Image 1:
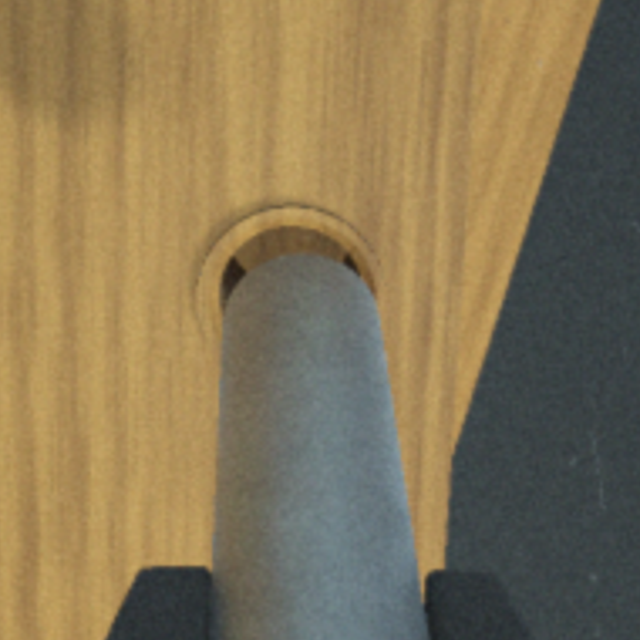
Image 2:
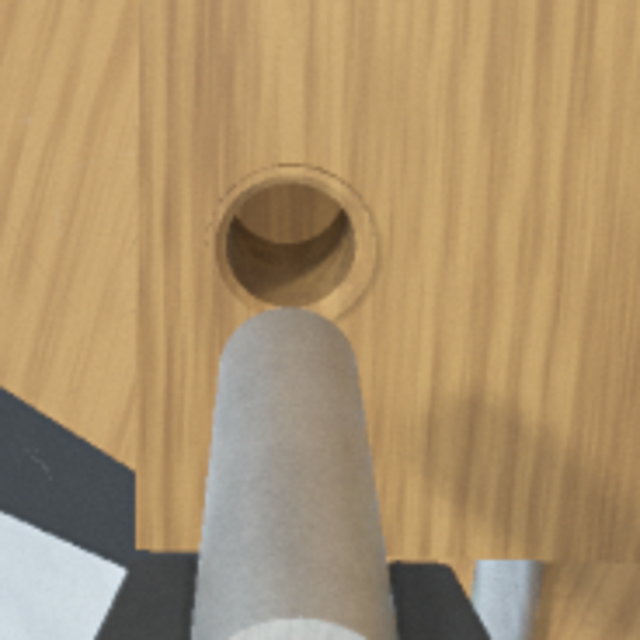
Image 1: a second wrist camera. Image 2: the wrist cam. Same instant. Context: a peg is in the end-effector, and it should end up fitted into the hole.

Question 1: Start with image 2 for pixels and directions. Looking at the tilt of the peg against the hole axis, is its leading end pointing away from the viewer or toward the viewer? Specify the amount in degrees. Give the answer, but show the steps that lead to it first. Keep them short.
If it were straight, the peg would be seen about 20° from end-on
It's seen about 17° from end-on
Its back end leans 20 - 17 = 3° toward the viewer, so its leading end points away from the viewer
So: Away, 3°
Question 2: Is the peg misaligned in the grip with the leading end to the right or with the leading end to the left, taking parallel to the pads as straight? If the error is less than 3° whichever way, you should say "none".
none
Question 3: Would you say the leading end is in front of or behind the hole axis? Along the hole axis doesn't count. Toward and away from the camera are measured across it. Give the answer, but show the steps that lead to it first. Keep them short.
Image 2: leading end at (288, 374), hole at (291, 248)
Image 1: leading end at (301, 328), hole at (291, 299)
Let g be the gap along the axis, d the offset away from image 2's camera, and s the offset to the right in image 2
s ≈ -1.3 mm
In image 2 it looks 15.1 mm out along the axis: 0.28 g + 0.96 d + 0.01 s = 15.1
In image 1 it looks 3.1 mm out along the axis: 0.3 g - 0.95 d + 0.04 s = 3.1
Solving: g = 31.4 mm, d = 6.6 mm
So: Behind
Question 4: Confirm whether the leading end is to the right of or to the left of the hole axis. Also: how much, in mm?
Left, 1.3 mm
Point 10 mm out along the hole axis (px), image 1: (291, 325)
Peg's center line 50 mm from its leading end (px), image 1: (313, 547)
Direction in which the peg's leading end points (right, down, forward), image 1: [-0.01, -0.43, 0.90]
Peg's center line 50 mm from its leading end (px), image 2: (291, 530)
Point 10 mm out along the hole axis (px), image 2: (292, 269)
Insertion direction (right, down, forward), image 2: [0.00, -0.40, 0.92]
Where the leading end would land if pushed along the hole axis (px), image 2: (284, 295)
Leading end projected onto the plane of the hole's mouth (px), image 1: (298, 246)
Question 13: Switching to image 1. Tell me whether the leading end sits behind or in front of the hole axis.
In front
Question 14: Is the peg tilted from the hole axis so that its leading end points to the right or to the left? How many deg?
0°
